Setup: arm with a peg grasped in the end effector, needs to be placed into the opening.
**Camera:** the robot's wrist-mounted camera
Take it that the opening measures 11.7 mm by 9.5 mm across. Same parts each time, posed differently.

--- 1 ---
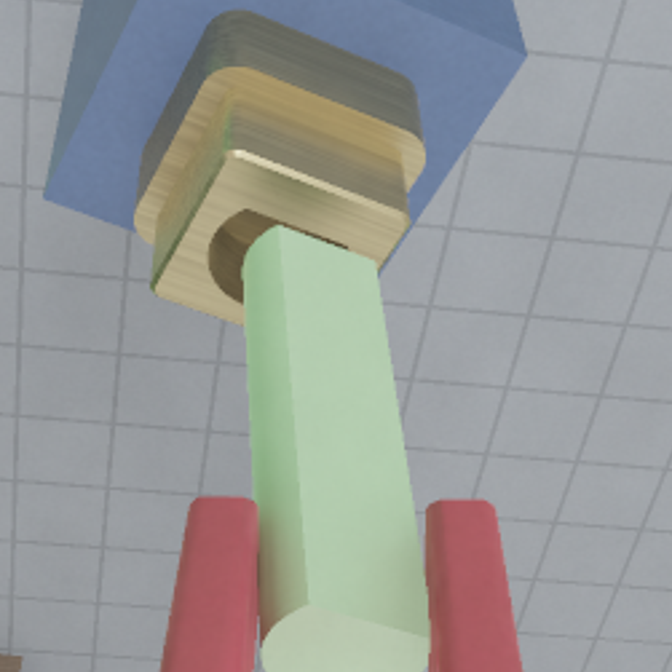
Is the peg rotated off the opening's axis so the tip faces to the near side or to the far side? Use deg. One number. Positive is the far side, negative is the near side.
-1
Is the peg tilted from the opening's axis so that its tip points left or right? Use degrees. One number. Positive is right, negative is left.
-3
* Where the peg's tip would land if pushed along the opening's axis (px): [307, 216]

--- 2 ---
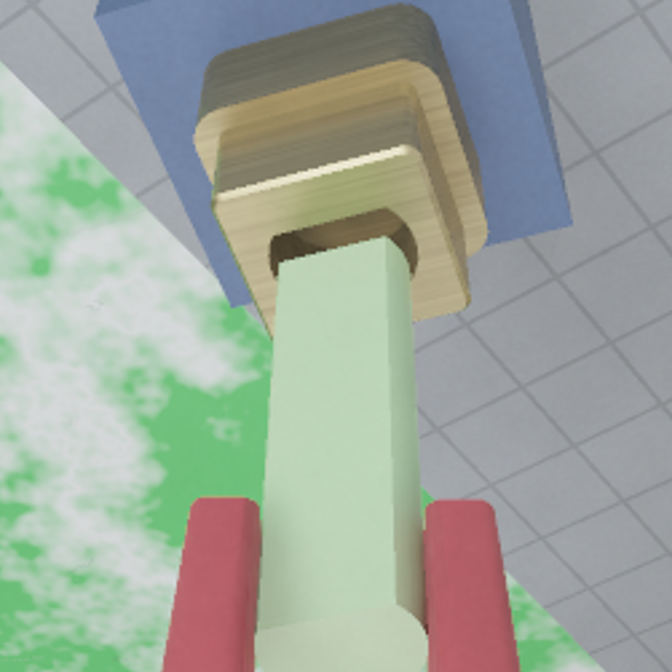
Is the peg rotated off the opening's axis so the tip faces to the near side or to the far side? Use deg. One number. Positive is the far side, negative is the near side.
0
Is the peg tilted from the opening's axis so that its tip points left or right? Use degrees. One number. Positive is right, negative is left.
0
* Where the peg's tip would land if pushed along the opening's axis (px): [344, 264]

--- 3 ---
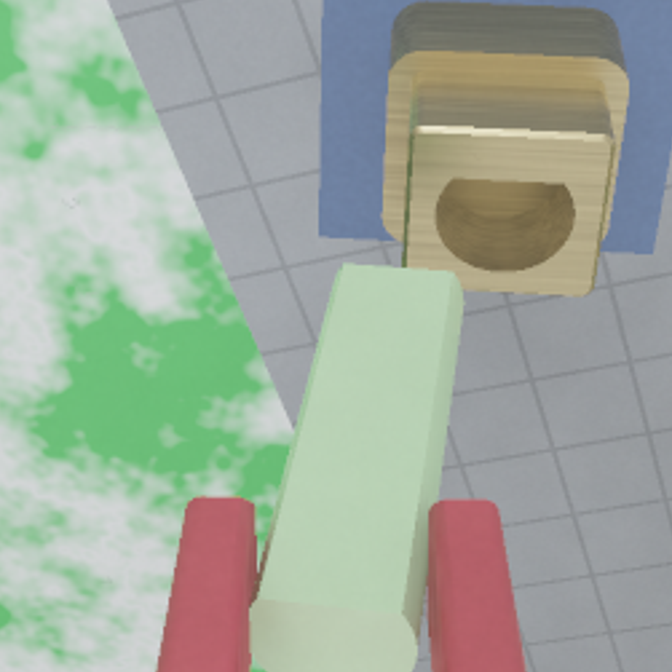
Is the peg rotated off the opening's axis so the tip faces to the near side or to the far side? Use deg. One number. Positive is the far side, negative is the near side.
3
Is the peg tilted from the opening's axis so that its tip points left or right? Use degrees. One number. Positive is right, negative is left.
5
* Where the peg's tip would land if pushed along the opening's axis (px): [401, 210]

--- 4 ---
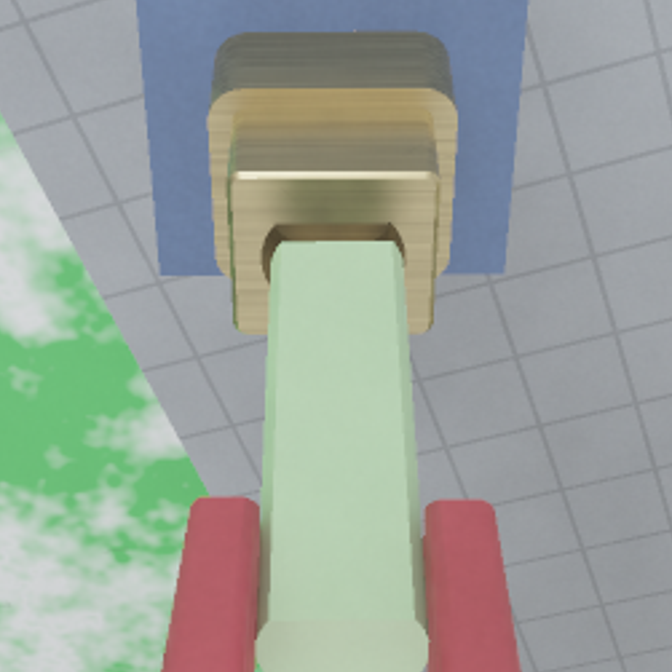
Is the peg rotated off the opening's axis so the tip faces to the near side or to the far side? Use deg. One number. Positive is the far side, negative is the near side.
-2
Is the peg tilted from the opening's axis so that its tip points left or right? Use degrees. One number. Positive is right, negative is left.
0
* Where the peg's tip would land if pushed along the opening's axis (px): [336, 233]

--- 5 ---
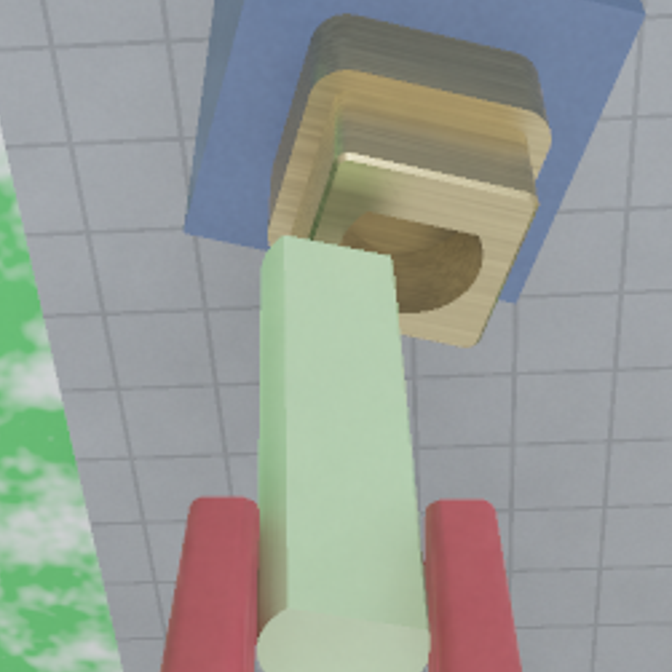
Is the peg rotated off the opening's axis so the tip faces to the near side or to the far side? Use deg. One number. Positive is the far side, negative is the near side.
-1
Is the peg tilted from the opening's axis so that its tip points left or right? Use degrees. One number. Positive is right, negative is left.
-2
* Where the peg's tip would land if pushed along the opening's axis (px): [327, 236]

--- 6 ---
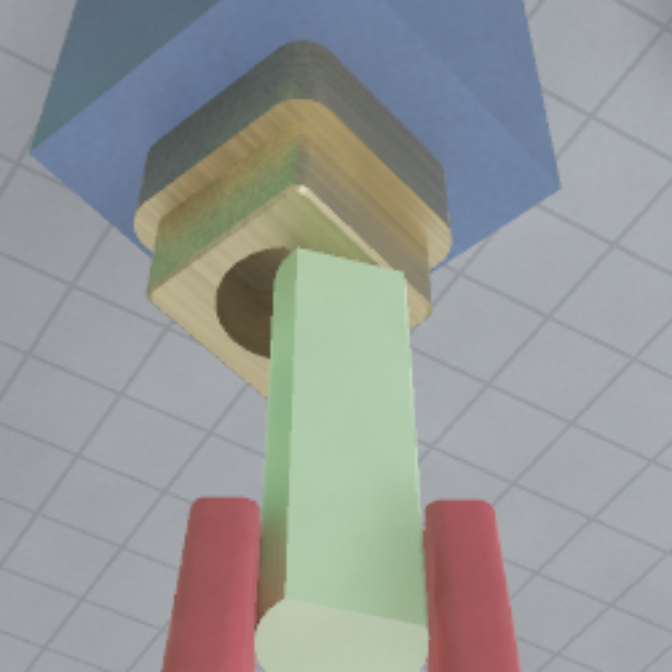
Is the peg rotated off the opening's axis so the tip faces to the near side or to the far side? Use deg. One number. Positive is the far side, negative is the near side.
2
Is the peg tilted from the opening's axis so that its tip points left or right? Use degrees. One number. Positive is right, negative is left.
0
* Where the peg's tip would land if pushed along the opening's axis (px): [340, 287]

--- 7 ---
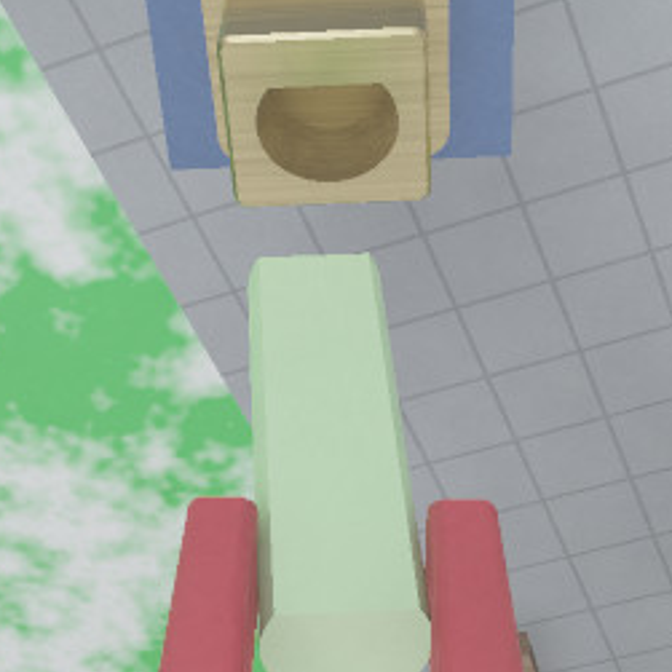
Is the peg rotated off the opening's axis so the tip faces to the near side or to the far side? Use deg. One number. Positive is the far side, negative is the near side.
2
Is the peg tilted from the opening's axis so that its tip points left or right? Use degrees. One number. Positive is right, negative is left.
-4
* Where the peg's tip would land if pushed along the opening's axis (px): [317, 192]

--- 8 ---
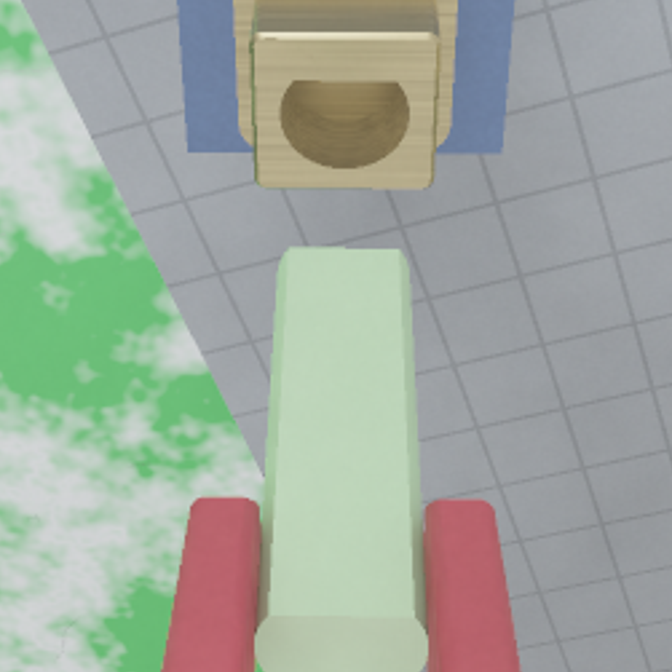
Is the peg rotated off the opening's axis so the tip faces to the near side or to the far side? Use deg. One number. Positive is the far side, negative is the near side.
0
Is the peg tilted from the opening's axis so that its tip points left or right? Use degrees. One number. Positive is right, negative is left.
0
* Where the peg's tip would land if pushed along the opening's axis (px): [344, 115]
